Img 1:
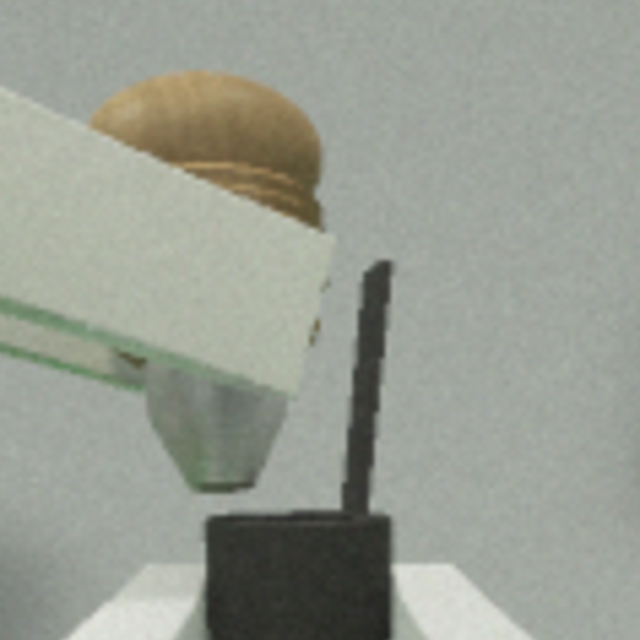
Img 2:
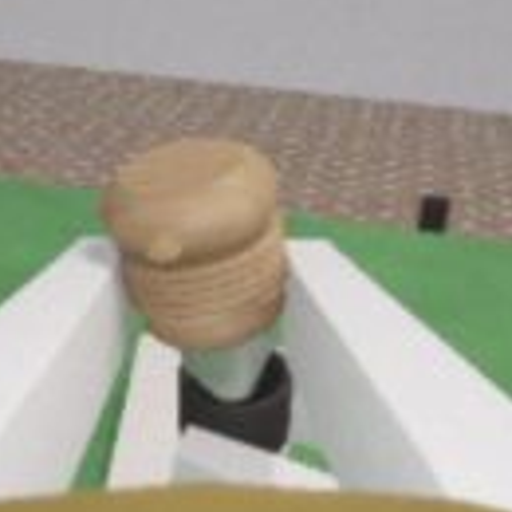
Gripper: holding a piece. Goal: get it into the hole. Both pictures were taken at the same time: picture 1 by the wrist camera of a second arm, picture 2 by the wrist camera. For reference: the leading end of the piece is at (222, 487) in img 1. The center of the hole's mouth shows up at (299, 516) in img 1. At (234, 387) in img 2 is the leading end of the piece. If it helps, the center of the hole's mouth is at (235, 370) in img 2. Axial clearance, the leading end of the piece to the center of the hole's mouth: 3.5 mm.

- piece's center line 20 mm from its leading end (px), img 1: (212, 318)
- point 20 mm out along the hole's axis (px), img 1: (296, 343)
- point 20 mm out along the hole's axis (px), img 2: (238, 283)
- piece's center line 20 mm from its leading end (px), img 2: (212, 295)
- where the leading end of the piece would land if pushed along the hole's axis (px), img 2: (234, 401)
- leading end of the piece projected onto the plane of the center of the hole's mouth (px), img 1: (223, 518)
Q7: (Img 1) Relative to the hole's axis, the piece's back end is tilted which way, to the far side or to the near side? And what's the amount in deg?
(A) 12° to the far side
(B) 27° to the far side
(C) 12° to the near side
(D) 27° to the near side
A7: A
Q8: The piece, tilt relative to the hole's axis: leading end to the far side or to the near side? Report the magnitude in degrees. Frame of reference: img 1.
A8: 12° to the near side
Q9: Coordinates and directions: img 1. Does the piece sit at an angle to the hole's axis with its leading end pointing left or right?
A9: right
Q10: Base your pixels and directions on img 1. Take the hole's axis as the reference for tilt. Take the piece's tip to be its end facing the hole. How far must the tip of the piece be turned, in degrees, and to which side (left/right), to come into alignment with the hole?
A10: 2 degrees, left
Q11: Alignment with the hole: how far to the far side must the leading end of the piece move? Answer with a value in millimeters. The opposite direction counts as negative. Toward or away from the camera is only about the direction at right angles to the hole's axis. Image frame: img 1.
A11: 2
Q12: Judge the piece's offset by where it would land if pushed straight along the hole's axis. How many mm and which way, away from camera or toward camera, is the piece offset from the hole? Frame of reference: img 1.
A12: 2 mm toward the camera.
